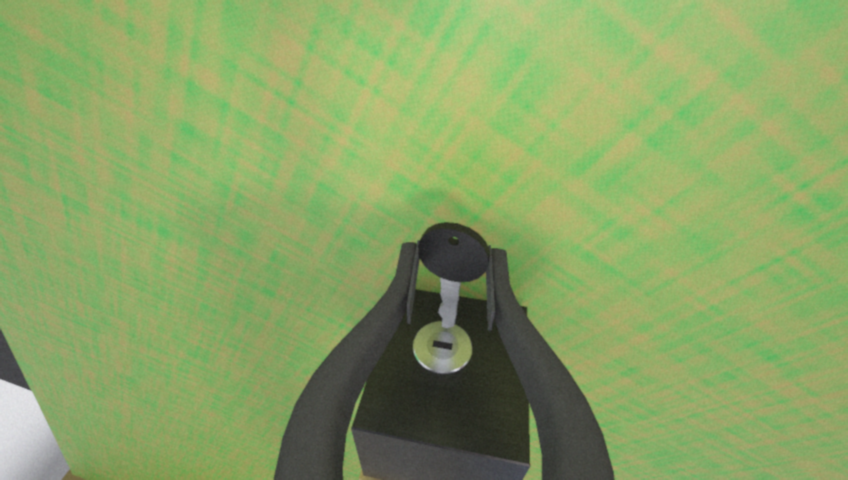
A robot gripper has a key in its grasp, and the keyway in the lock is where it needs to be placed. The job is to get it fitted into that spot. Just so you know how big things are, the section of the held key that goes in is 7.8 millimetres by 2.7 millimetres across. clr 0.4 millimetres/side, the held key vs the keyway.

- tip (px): (445, 325)
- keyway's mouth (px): (442, 345)
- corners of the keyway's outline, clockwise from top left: (433, 340), (452, 343), (451, 350), (432, 346)
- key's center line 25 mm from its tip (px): (449, 289)
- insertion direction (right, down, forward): [-0.02, 0.75, 0.66]
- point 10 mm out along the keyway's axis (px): (443, 331)
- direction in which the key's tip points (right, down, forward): [-0.02, 0.73, 0.68]
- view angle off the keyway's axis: 33°
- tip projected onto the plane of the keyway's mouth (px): (445, 328)
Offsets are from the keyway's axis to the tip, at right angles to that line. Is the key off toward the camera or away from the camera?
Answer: away from the camera
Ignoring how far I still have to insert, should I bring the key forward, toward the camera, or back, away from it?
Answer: I should bring it forward.
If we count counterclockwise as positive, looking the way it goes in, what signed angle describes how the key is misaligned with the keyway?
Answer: -7°
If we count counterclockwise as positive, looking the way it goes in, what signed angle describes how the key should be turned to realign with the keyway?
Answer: 7°
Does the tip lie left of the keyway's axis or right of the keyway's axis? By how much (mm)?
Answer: 0.5 mm right
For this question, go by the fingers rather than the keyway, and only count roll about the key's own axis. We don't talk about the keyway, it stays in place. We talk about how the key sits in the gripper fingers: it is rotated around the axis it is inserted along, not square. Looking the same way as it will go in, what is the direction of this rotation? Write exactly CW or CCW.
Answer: CW
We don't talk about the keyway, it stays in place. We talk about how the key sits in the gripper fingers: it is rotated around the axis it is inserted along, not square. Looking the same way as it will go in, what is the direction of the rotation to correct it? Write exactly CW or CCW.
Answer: CCW
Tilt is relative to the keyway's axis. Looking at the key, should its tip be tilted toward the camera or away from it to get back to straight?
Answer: toward
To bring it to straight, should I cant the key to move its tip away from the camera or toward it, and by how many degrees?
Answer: Tip toward the camera, 2°
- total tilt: 2°
